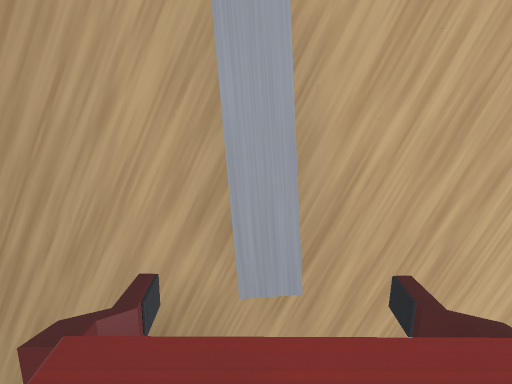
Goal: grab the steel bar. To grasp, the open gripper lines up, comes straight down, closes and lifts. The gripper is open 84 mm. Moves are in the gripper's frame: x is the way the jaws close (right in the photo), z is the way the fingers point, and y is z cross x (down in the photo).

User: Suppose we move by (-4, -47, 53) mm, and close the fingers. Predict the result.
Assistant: It's held firmly, and lifts cleanly.

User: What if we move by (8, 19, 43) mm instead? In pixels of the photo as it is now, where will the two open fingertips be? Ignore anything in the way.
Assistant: (199, 278) and (370, 280)

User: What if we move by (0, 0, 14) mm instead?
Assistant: (168, 270) and (377, 272)

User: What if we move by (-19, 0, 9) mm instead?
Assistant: (113, 277) and (332, 279)

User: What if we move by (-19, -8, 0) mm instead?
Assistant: (104, 268) and (339, 270)
